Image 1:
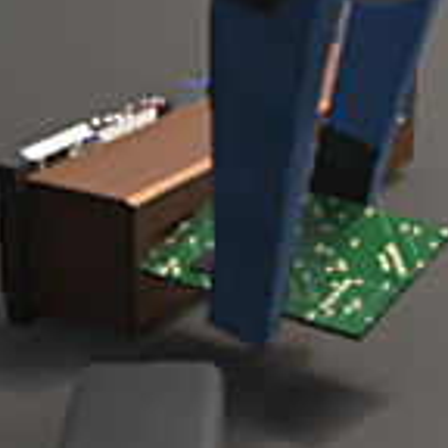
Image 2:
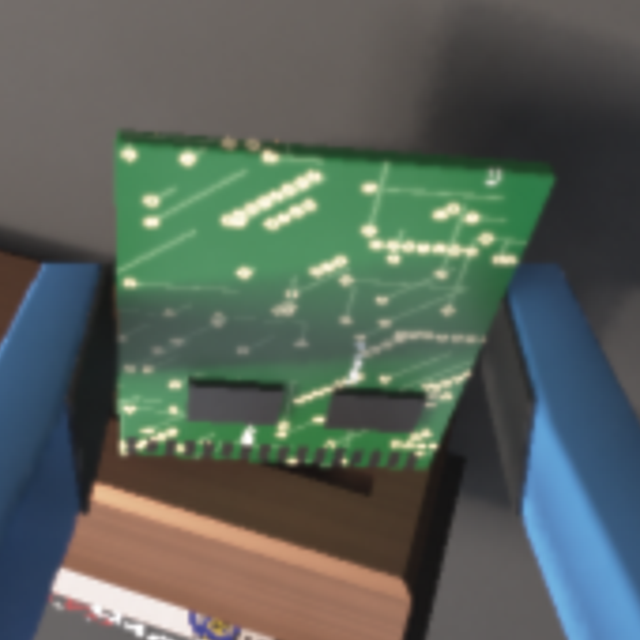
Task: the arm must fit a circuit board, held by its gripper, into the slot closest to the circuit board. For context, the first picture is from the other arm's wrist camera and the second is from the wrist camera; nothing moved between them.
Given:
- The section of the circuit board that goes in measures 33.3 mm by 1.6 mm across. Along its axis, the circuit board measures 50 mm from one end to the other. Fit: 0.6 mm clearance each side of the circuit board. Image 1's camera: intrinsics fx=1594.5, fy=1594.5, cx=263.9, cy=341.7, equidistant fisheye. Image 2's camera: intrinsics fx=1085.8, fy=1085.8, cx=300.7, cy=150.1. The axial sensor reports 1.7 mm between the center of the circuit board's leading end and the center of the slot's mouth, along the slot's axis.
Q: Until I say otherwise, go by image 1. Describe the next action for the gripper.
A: Swing the circuit board's tail end 2° up in the image and 5° away from the camera, pivoting on its leading end. Roll it 17° clockwise, as seen from its tail end. Shift the circuit board 2 mm up in the image and 6 mm away from the camera. Then guide it straight in.
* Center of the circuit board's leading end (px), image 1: (190, 222)
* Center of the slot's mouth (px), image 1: (200, 214)
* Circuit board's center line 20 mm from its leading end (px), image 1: (273, 245)
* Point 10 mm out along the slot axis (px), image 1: (243, 224)
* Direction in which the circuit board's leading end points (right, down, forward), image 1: [-0.81, -0.26, 0.52]
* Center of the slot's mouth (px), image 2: (223, 440)
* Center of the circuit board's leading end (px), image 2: (275, 455)
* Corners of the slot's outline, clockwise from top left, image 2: (87, 387), (376, 473), (369, 497), (76, 408)
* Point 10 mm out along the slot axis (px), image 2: (220, 393)
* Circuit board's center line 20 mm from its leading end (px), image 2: (295, 359)
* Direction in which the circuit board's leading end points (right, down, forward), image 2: [-0.11, 0.67, 0.74]
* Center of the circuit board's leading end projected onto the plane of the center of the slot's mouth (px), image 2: (274, 462)
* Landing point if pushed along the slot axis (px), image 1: (183, 220)
